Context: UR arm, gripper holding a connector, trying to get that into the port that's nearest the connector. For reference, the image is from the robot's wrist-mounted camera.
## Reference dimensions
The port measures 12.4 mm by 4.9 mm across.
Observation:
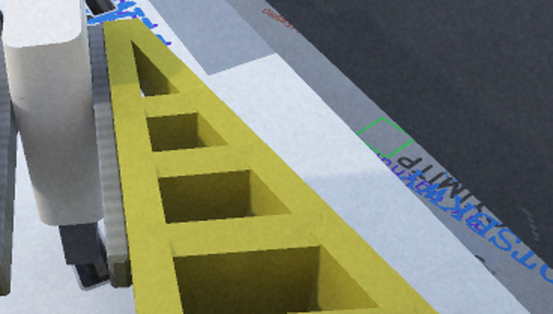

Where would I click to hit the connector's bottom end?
(81, 227)
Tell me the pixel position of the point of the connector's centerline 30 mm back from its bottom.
(52, 56)
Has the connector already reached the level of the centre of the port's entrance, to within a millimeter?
No
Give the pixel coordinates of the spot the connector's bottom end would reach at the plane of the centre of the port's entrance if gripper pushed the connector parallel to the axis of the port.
(85, 246)
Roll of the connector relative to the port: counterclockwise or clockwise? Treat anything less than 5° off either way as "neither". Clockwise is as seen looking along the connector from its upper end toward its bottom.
Clockwise
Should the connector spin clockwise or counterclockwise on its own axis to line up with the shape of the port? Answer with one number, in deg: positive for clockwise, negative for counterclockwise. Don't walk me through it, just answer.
-16
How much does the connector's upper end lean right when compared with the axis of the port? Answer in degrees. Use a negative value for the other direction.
2
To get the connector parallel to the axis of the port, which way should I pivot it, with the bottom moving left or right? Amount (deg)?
Right, 2°
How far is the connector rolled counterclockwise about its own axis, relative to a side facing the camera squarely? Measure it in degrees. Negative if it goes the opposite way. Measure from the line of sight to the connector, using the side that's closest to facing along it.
-6
